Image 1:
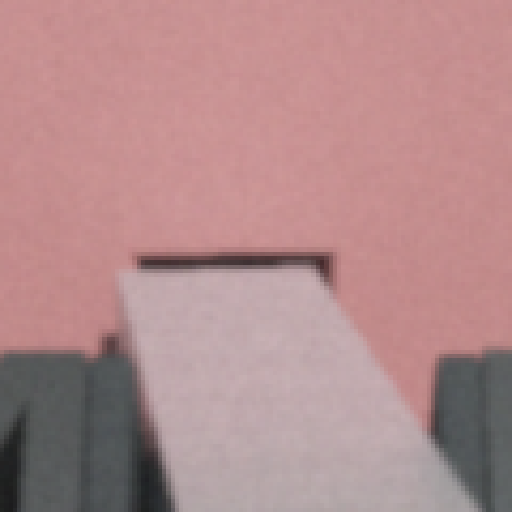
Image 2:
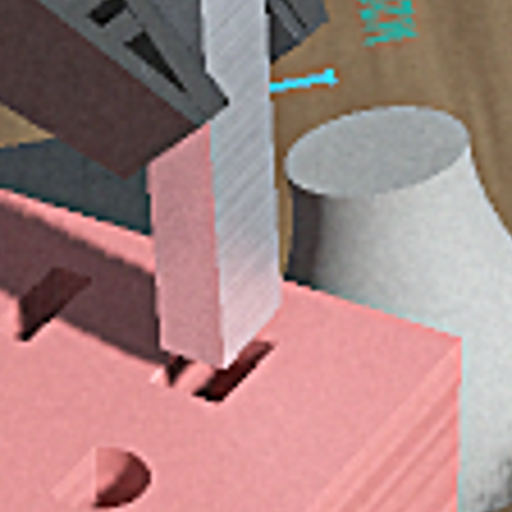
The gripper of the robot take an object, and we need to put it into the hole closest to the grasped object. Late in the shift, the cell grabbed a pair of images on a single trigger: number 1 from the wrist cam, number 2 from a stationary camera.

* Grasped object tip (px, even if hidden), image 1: (215, 328)
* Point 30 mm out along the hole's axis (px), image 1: (254, 472)
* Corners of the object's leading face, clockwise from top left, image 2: (221, 295), (273, 311), (222, 369), (170, 352)

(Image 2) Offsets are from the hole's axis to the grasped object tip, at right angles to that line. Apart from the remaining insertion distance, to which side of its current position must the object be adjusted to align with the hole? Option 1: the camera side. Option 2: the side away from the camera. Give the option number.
1

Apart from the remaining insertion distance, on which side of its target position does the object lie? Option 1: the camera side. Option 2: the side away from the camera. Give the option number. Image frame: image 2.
2

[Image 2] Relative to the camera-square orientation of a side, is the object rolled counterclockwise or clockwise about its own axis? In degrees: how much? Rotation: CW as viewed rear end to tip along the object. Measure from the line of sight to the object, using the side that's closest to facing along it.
Clockwise, 32°
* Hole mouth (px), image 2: (214, 360)
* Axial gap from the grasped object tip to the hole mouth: 2.6 mm
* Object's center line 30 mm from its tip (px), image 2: (205, 68)
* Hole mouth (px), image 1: (234, 320)
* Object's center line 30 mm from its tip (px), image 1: (280, 486)
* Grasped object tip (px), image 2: (222, 332)
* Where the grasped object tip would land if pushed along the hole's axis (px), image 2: (222, 354)
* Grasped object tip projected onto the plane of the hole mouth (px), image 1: (214, 317)
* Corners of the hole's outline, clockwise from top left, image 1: (135, 260), (331, 258), (330, 379), (138, 382)
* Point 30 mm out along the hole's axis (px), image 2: (210, 87)

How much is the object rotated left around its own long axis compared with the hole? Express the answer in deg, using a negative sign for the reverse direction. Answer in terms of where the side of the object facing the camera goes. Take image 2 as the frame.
0

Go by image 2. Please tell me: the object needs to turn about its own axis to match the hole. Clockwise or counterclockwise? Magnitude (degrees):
0°

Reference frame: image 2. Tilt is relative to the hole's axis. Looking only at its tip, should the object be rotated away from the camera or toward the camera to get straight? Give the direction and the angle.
Toward the camera, 3°

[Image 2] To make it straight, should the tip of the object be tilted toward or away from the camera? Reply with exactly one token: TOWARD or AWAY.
TOWARD

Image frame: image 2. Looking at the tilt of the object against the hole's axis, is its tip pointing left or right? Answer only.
Right

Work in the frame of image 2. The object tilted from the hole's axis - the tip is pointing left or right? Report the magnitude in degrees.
Right, 2°

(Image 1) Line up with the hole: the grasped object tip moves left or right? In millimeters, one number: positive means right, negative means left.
1.1
